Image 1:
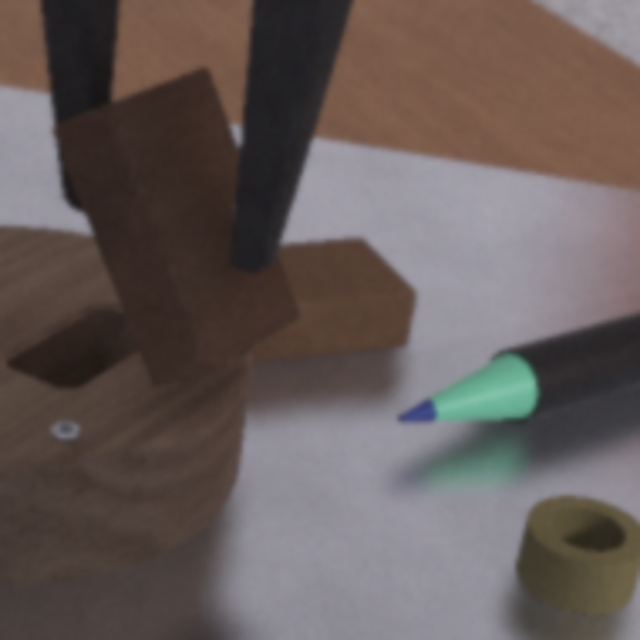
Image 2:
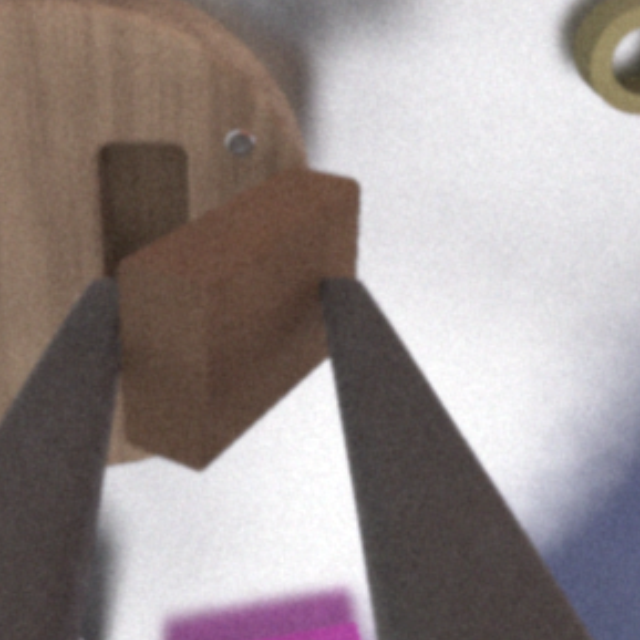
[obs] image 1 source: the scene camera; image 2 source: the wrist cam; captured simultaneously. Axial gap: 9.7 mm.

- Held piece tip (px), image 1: (228, 351)
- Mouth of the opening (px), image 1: (86, 343)
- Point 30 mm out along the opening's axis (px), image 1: (95, 188)
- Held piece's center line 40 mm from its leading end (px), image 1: (141, 124)
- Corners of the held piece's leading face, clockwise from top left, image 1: (151, 387), (243, 331), (302, 316), (211, 372)
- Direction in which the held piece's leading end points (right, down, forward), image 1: [0.37, 0.91, 0.17]
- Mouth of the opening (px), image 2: (144, 228)
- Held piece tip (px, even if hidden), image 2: (320, 252)
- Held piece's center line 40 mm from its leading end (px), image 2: (182, 353)
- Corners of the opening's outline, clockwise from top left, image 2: (95, 146), (187, 145), (190, 305), (104, 305)
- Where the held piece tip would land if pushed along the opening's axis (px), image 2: (315, 228)
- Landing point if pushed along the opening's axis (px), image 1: (223, 400)
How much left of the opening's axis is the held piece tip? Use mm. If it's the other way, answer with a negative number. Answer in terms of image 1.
-24.6
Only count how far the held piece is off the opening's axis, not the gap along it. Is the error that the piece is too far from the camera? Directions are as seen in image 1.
No
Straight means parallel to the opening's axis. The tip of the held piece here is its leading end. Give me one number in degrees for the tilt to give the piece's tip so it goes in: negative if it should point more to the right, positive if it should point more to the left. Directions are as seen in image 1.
+25.8°
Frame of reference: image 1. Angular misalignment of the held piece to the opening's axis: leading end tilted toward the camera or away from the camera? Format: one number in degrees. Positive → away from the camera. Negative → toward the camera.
-20.6
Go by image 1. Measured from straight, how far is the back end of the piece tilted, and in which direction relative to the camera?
20.6°, away from the camera
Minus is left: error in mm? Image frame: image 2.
29.5 mm
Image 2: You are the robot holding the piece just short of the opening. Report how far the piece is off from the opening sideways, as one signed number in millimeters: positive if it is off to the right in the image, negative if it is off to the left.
+29.5 mm
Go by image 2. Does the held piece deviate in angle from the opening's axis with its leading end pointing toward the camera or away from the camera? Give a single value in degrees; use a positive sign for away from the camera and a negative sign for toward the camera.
2.2
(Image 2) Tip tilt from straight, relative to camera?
2.2° away from the camera.
